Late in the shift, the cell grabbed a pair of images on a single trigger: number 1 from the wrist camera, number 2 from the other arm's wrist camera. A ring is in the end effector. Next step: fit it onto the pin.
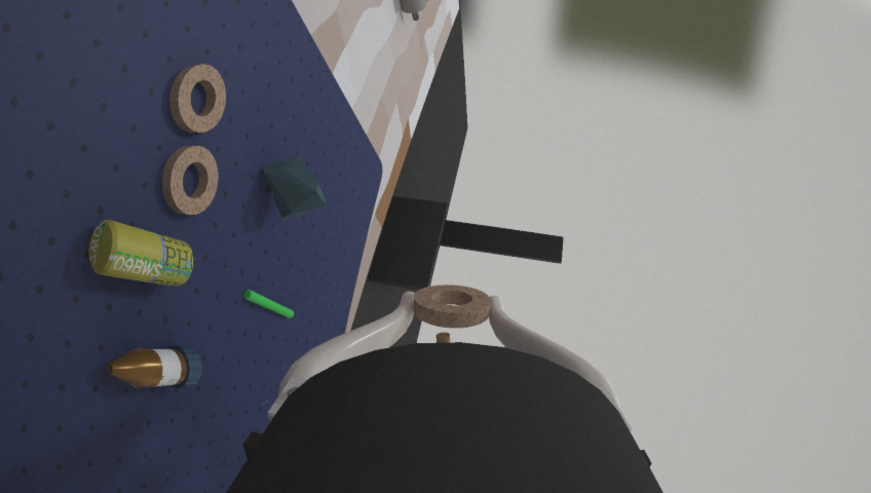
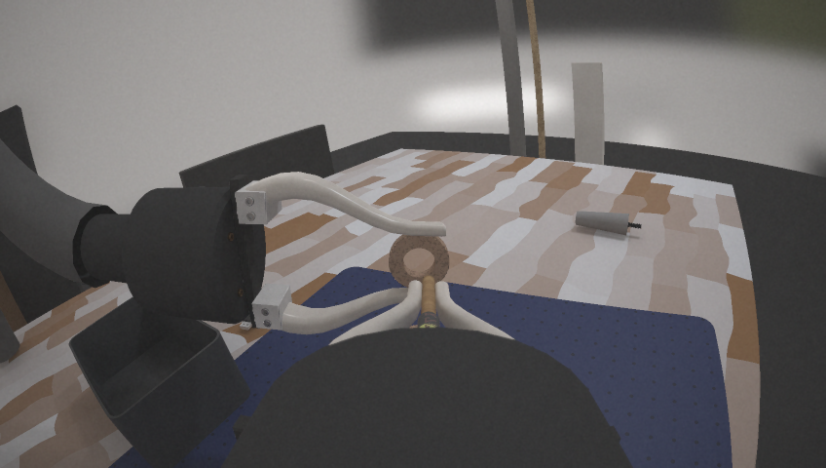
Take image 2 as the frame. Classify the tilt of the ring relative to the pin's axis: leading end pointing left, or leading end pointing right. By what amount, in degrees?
Right, 3 deg
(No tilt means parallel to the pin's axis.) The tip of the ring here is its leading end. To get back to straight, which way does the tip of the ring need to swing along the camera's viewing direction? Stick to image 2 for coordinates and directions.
Toward the camera
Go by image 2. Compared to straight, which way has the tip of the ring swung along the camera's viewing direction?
Away from the camera
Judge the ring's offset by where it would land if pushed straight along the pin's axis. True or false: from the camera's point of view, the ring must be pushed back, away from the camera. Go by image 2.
True
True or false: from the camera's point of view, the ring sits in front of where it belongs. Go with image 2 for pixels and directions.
True
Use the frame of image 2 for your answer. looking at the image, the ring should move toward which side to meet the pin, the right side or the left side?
the right side
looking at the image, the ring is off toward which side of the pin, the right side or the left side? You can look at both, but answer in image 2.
the left side
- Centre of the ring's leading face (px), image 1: x=451, y=312
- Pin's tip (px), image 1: x=442, y=334
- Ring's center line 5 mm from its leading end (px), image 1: x=452, y=301
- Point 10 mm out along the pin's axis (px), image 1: x=440, y=314
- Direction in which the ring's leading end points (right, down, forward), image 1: [-0.04, 0.97, 0.24]
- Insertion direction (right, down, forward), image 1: [0.10, 0.98, 0.19]
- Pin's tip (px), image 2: x=428, y=281
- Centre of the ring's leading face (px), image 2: x=419, y=263
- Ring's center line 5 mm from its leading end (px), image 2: x=418, y=259
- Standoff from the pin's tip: 13.0 mm
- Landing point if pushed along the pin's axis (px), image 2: x=418, y=271
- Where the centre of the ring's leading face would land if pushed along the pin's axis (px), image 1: x=453, y=338
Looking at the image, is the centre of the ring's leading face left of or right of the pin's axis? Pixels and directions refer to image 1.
Right
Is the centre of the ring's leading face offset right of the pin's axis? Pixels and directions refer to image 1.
Yes
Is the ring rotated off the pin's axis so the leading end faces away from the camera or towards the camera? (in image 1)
Away
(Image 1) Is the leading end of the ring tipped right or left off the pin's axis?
Left
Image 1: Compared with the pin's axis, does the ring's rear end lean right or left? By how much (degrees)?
Right, 8 deg
